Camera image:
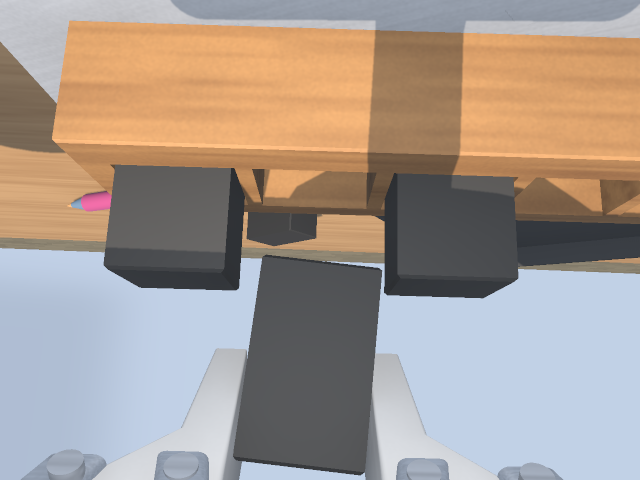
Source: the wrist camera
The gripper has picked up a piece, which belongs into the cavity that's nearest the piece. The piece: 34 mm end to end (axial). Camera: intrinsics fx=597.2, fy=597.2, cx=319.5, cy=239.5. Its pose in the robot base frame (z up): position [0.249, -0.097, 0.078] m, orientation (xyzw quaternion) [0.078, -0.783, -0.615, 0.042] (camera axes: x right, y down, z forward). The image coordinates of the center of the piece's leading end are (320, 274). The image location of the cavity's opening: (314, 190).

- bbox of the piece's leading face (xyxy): [266, 254, 378, 291]
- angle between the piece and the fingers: 48.8°
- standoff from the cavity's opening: 16.6 mm
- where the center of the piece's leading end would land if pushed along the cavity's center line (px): (323, 190)
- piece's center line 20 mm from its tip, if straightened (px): (317, 384)
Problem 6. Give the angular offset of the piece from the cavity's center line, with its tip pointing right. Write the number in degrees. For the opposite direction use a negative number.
+4.9
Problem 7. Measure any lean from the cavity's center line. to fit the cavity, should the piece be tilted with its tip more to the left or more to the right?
left
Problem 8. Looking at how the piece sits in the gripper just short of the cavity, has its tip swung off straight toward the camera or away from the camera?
Its tip has swung 3.5° away from the camera.
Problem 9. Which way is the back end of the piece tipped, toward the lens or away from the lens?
Toward the lens
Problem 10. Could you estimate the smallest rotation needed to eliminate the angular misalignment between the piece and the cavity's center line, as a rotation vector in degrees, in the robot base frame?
[-3, -5, 0]
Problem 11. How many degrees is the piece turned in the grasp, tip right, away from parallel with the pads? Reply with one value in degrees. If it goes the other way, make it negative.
+4.9
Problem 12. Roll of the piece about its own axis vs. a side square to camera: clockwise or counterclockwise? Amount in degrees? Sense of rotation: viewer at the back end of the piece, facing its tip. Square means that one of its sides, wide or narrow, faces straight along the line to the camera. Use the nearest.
0.0°
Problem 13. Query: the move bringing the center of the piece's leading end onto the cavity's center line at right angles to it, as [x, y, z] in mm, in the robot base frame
[1.7, 0.5, 0.0]
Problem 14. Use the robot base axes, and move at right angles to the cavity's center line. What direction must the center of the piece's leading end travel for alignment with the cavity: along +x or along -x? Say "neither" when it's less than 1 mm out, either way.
+x
